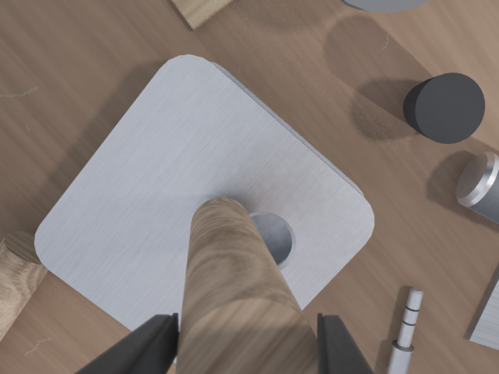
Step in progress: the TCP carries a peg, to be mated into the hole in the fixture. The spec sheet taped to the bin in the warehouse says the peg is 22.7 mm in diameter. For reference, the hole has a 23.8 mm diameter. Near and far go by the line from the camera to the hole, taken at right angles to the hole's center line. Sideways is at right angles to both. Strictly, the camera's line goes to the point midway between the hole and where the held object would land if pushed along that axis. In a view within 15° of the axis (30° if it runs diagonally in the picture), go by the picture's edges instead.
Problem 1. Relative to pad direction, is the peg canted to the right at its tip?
no
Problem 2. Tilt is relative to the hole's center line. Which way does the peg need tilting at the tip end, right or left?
Right
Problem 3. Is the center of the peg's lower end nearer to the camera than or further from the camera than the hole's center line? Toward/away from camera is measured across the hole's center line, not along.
nearer
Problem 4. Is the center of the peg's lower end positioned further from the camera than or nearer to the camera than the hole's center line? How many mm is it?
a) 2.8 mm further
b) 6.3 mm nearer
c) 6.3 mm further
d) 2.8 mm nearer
d
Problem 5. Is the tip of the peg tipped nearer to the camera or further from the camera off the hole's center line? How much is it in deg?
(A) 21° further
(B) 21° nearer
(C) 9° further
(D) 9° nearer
C
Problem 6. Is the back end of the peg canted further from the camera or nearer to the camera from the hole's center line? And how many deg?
nearer, 9°
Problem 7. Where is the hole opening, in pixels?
(262, 243)
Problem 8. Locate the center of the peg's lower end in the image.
(221, 226)
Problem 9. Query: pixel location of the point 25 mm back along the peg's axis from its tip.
(224, 242)
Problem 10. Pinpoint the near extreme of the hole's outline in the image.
(274, 218)
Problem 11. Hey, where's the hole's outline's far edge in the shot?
(251, 268)
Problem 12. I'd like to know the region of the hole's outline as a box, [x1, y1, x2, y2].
[233, 215, 291, 271]
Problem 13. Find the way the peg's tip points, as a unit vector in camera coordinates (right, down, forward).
[-0.22, -0.17, 0.96]
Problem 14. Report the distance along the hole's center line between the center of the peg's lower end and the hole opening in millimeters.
9.5 mm
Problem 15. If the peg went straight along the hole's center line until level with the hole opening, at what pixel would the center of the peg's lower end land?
(225, 220)
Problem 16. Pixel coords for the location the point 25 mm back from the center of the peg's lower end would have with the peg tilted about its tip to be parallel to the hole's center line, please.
(207, 247)
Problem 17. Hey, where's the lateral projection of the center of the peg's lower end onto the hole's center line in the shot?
(260, 251)
